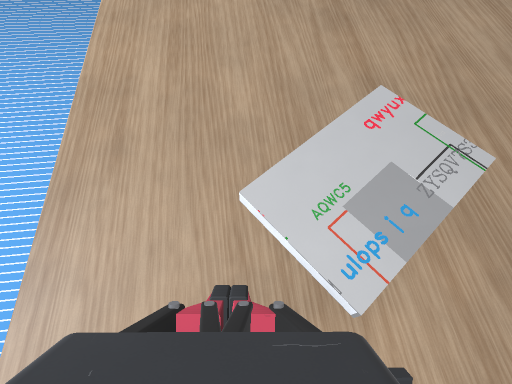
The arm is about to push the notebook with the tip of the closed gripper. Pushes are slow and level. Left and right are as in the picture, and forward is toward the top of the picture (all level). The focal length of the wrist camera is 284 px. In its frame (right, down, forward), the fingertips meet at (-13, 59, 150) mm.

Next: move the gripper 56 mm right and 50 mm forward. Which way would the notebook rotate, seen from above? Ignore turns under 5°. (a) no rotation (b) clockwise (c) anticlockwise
a

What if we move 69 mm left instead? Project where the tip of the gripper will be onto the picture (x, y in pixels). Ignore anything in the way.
(98, 304)

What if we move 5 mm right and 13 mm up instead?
(238, 300)

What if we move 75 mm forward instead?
(235, 183)
